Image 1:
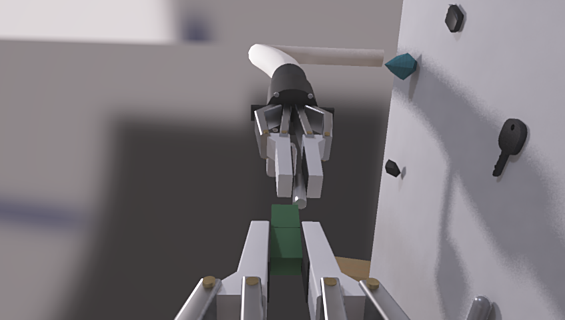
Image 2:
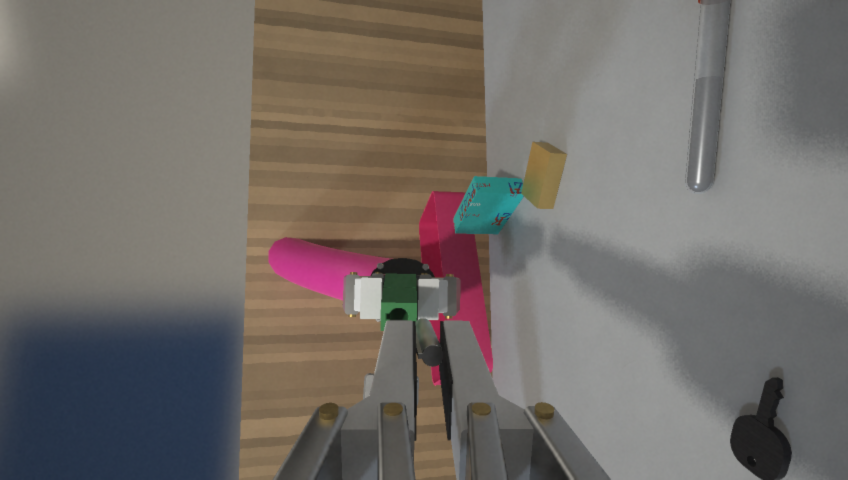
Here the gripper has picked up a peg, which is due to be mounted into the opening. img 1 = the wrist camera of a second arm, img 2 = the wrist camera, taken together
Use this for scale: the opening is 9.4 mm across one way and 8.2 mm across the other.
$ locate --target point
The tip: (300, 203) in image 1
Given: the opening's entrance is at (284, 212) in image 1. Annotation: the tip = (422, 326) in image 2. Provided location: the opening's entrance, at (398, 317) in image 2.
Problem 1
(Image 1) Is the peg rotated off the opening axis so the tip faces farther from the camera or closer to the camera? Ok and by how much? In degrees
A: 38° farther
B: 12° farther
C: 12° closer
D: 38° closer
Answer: C
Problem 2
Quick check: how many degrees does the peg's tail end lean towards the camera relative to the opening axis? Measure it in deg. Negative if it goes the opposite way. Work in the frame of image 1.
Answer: -12
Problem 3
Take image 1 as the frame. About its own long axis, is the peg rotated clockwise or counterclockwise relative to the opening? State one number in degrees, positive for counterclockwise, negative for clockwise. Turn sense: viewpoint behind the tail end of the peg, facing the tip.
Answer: +1
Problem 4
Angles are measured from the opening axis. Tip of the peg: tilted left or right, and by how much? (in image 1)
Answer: Left by 2°
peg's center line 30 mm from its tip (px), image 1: (299, 183)
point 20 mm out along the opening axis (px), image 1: (283, 192)
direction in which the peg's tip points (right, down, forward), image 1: [-0.03, 0.35, -0.94]
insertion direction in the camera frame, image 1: [0.01, 0.53, -0.85]
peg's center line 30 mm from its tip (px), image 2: (430, 347)
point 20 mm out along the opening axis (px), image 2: (397, 338)
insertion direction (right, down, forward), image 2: [-0.03, -0.25, 0.97]
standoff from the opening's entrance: 8 mm
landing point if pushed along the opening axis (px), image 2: (422, 319)
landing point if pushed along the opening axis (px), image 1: (301, 212)
